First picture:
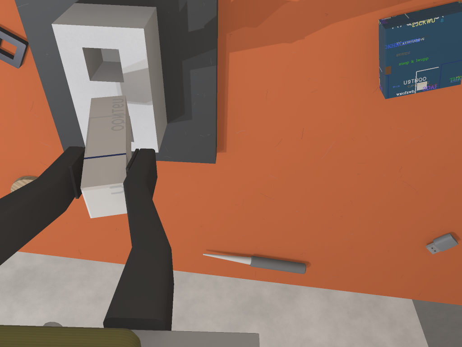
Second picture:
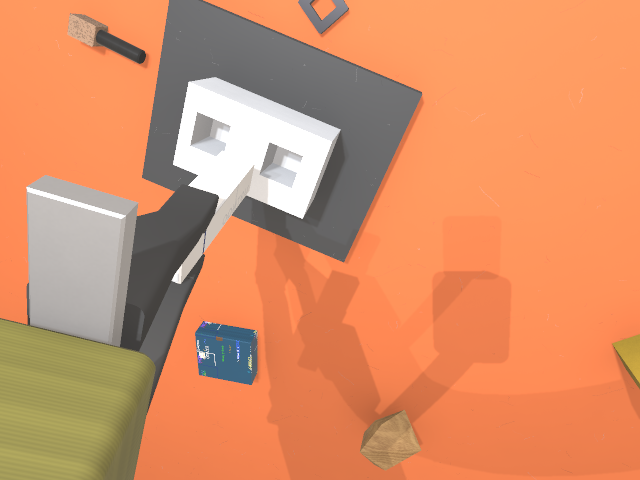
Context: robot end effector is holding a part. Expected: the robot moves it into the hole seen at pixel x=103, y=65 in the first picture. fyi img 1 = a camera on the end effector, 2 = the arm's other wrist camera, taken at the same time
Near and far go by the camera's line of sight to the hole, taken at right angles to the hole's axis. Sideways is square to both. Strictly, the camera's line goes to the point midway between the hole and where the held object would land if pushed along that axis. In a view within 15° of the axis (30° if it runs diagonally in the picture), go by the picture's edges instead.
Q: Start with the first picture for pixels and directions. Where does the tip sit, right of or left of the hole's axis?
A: right

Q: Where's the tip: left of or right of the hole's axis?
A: right

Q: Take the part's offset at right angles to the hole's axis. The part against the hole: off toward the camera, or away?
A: away

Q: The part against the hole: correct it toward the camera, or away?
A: toward the camera

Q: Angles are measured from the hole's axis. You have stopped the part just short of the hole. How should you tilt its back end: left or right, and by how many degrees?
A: Left, 11.8°

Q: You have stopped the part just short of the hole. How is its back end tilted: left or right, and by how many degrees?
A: Right, 11.8°
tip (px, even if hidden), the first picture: [111, 110]
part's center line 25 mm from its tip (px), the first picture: [110, 134]
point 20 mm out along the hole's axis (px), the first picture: [93, 81]
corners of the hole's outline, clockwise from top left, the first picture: [82, 47], [118, 49], [124, 82], [89, 80]
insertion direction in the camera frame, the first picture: [0.04, -0.66, 0.75]
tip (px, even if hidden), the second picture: [236, 170]
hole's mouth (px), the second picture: [280, 165]
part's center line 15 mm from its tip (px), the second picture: [224, 184]
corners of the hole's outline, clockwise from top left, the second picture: [269, 142], [303, 156], [291, 188], [259, 174]
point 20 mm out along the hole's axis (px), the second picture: [270, 175]
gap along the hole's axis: 17.3 mm
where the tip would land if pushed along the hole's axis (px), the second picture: [247, 162]
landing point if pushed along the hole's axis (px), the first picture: [119, 95]
